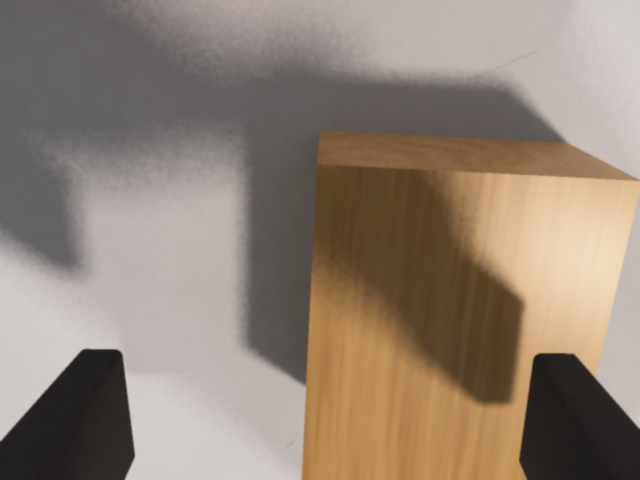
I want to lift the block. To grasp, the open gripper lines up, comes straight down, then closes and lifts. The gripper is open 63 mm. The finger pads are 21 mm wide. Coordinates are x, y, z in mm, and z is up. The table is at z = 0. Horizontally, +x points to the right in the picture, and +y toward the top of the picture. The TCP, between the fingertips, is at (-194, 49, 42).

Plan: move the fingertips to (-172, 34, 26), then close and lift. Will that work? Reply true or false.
true
